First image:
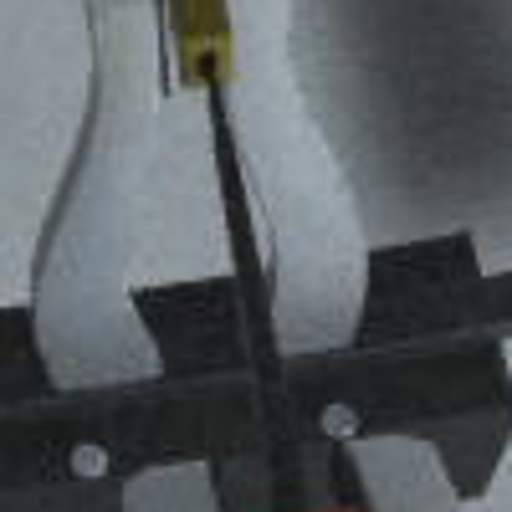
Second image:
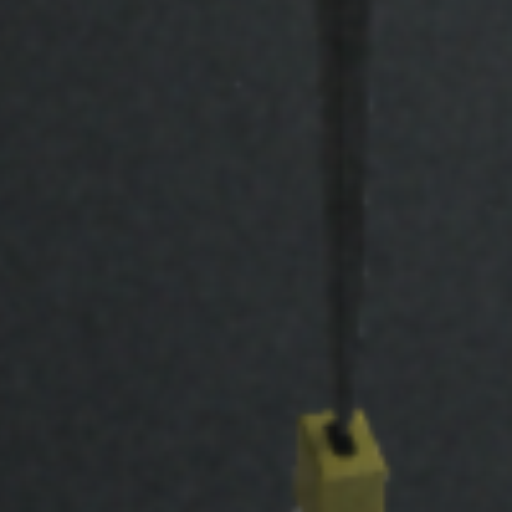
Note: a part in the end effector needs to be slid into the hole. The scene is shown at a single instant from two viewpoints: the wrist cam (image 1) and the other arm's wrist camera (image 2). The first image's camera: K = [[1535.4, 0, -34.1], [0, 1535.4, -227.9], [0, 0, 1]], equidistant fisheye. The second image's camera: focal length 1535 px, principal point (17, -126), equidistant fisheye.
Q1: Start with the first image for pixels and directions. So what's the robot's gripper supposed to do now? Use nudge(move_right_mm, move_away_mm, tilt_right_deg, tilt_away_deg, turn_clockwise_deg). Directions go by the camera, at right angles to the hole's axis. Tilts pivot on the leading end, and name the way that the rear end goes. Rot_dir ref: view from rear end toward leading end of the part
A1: nudge(0.0, 0.0, 0, 0, 0)
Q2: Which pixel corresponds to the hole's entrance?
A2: (207, 65)
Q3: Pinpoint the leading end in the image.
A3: (210, 76)
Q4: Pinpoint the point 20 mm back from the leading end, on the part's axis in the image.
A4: (250, 284)
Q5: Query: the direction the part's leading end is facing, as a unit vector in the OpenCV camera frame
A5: [-0.06, -0.68, 0.73]
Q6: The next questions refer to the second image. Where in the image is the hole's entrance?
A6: (340, 439)
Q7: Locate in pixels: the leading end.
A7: (341, 426)
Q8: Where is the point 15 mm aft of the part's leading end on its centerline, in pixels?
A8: (343, 235)
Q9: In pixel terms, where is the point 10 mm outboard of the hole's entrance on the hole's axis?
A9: (343, 316)
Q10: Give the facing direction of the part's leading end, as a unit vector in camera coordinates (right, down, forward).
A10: [0.08, 0.96, 0.25]
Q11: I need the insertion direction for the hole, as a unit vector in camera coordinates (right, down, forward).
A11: [0.07, 0.96, 0.26]
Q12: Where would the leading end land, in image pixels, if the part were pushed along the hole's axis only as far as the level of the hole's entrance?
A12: (340, 439)
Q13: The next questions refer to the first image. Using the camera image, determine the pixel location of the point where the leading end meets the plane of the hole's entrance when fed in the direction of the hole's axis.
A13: (208, 65)
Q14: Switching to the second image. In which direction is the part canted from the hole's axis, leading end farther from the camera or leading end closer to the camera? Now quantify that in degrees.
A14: 0°
